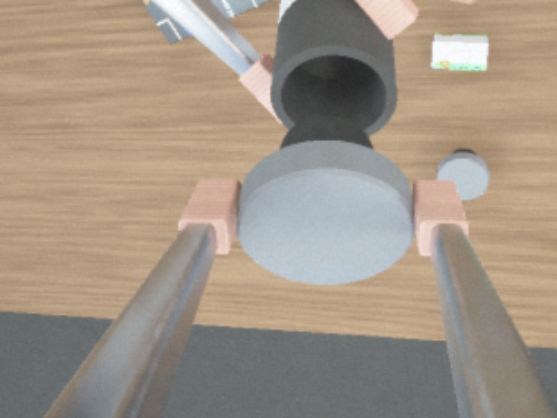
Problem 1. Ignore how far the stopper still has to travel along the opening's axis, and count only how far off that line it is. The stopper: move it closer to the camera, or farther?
Closer

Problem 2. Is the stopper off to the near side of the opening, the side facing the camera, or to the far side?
far

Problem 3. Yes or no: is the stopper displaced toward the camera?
No

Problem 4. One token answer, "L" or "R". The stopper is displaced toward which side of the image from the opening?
L

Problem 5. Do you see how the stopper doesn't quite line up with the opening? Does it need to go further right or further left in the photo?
It needs to go further right.

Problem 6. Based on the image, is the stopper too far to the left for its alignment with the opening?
Yes
